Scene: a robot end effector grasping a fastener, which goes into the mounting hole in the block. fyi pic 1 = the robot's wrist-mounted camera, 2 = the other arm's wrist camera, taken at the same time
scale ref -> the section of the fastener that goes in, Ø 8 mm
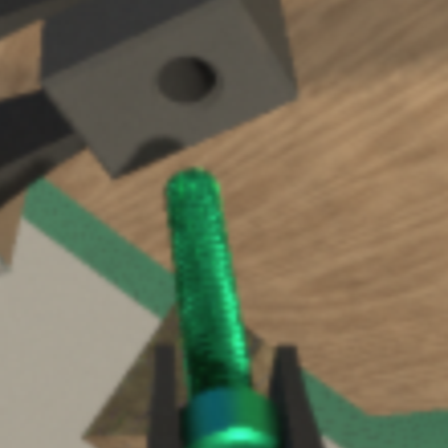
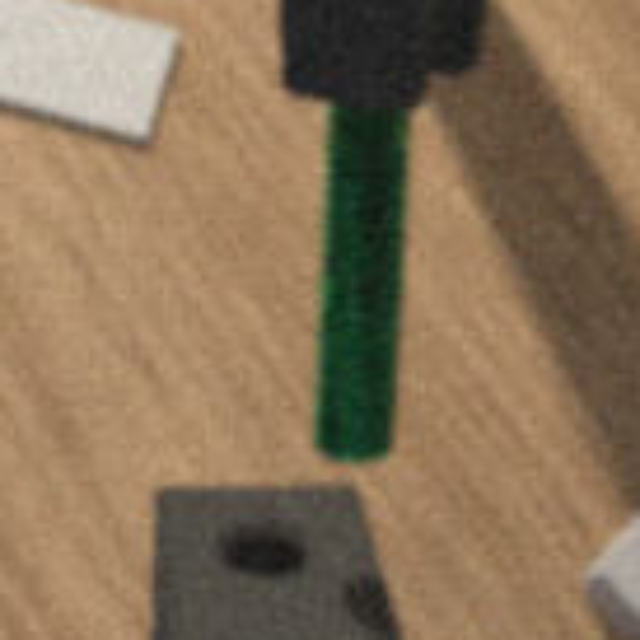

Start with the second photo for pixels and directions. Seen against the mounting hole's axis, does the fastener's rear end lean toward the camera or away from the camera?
away
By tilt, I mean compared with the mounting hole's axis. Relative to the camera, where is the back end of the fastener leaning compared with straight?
Away from the camera
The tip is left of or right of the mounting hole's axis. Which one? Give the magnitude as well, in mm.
right, 7.5 mm
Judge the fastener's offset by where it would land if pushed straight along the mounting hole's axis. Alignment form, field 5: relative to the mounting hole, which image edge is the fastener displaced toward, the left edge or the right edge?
Right edge
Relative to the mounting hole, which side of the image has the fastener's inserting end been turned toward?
Right
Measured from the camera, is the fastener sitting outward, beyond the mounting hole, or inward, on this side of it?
Inward
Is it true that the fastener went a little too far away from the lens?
No
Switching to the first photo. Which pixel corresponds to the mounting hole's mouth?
(186, 85)
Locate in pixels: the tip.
(190, 188)
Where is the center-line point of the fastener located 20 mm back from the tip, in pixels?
(205, 285)
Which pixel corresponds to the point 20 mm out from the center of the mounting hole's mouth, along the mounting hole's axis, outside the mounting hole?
(194, 175)
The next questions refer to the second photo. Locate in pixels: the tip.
(352, 447)
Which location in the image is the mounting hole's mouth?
(266, 547)
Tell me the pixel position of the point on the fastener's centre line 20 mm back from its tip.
(363, 244)
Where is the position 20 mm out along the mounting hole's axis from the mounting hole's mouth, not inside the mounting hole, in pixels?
(278, 367)
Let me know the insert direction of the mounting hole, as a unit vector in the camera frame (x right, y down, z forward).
[0.00, 0.91, 0.41]
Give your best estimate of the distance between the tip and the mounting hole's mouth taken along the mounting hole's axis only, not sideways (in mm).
13.6 mm
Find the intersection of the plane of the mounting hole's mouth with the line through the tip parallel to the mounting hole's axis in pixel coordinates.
(340, 567)
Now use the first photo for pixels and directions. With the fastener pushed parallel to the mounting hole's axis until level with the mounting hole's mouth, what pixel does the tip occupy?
(186, 127)
